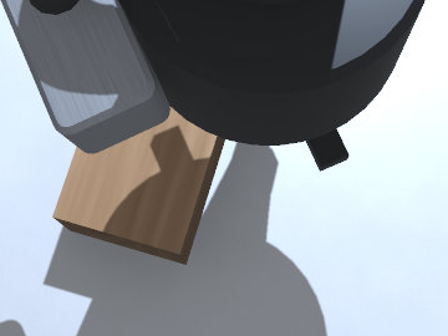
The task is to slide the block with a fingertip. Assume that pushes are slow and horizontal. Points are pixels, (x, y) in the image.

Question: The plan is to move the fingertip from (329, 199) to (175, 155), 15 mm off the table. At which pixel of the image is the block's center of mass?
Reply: (145, 170)

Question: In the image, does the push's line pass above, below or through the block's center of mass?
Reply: Above it

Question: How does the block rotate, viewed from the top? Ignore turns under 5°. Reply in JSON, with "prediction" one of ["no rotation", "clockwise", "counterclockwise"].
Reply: {"prediction": "counterclockwise"}
